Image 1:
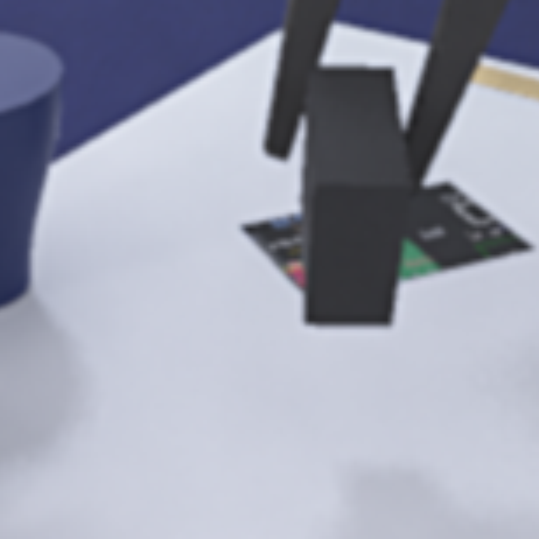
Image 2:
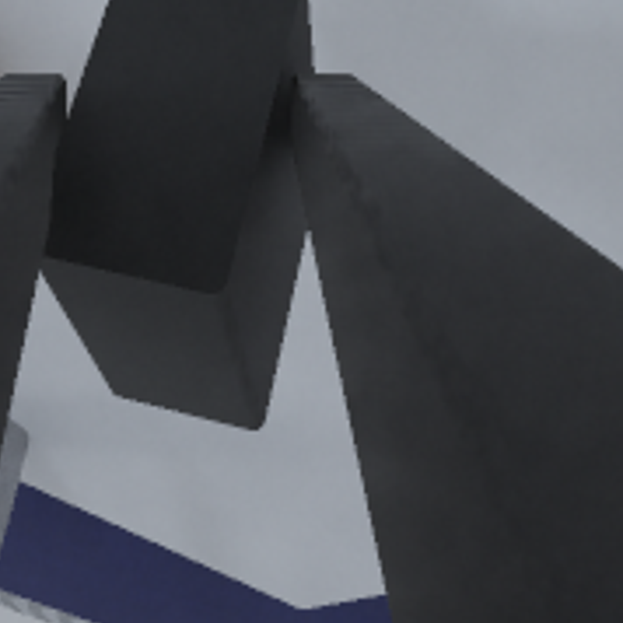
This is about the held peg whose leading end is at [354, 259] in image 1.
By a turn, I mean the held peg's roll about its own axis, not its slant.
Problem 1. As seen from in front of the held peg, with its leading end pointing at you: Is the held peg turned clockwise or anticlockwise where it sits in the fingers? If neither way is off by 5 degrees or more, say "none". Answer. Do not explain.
anticlockwise

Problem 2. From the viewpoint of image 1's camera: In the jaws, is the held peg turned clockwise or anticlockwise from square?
anticlockwise

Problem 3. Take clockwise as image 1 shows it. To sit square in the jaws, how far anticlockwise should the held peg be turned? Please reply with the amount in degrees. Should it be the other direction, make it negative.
-15

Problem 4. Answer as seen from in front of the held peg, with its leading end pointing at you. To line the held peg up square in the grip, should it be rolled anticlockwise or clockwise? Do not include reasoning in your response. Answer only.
clockwise
